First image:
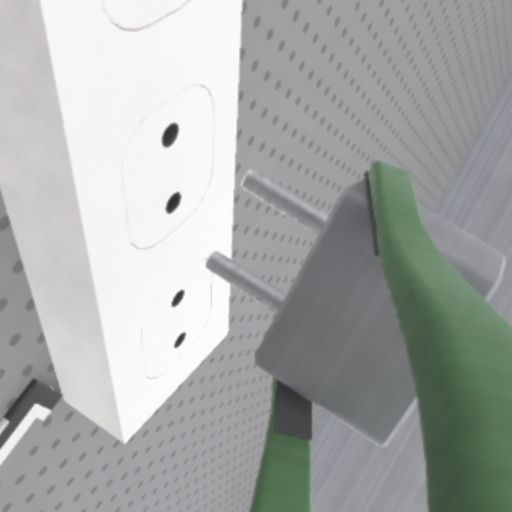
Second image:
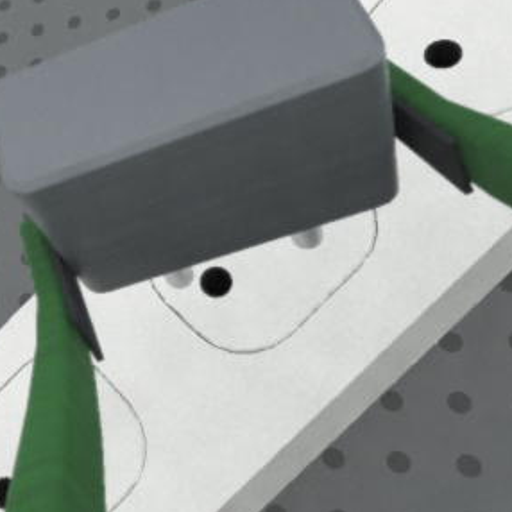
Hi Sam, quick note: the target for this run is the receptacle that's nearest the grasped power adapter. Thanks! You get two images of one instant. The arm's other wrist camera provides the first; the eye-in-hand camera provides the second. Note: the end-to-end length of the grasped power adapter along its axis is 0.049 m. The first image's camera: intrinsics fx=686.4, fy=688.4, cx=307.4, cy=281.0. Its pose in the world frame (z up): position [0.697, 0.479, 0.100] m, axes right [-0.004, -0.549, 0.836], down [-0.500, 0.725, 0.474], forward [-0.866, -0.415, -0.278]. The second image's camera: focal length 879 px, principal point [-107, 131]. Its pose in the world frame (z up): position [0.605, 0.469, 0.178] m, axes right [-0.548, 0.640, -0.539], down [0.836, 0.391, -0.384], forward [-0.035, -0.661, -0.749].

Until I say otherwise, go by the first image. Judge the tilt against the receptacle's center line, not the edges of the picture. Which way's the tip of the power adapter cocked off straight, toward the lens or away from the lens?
Toward
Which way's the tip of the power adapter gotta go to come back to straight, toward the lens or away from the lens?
Away
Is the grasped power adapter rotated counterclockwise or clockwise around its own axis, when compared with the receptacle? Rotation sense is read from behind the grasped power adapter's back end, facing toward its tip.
Clockwise
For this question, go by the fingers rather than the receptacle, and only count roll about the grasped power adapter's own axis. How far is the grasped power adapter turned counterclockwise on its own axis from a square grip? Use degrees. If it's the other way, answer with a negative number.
-8
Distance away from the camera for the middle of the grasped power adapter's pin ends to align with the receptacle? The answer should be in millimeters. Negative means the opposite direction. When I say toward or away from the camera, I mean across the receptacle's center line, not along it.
+8
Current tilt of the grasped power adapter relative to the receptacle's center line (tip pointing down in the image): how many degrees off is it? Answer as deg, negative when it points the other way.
-3
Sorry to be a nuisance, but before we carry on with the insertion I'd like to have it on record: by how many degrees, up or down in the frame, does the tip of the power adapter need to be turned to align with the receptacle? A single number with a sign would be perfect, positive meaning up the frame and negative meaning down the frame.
-3°
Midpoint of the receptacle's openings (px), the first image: [172, 170]
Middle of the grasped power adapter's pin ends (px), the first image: [227, 218]
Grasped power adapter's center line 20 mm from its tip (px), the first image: [313, 273]
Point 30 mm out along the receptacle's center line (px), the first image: [287, 234]
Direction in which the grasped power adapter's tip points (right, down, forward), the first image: [-0.84, -0.53, 0.13]
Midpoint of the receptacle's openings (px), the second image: [255, 242]
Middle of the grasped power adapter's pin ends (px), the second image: [242, 257]
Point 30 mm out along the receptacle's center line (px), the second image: [207, 183]
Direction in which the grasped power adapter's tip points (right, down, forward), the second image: [0.46, 0.52, 0.72]
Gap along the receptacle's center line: 21 mm
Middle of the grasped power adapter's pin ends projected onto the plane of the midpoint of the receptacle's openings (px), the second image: [272, 291]
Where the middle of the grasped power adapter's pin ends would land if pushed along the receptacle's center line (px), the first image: [146, 173]
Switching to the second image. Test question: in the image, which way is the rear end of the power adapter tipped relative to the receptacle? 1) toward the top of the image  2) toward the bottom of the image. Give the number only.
1
